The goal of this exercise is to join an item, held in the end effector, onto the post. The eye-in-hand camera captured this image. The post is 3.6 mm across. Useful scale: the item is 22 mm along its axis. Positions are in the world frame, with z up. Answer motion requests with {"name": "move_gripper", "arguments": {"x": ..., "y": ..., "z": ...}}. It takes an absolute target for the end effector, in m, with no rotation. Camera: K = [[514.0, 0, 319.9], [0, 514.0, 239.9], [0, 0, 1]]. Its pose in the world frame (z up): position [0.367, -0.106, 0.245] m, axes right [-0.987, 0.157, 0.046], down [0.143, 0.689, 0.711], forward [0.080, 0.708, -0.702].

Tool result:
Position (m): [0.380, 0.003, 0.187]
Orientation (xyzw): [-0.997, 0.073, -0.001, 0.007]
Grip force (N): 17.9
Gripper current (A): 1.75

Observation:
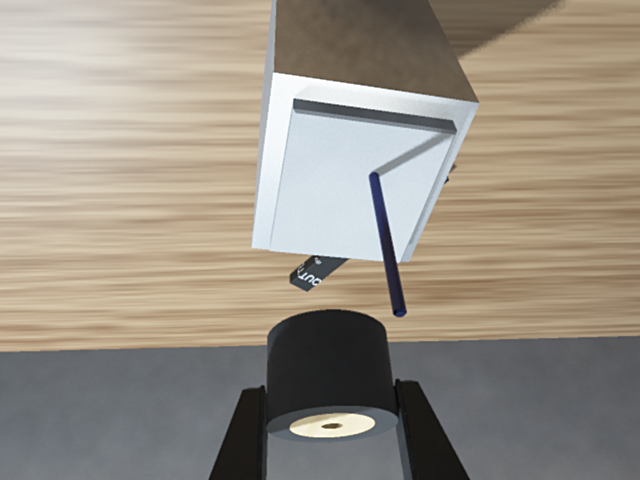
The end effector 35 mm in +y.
{"name": "move_gripper", "arguments": {"x": 0.380, "y": 0.038, "z": 0.187}}
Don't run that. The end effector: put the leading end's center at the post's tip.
{"name": "move_gripper", "arguments": {"x": 0.361, "y": 0.003, "z": 0.184}}
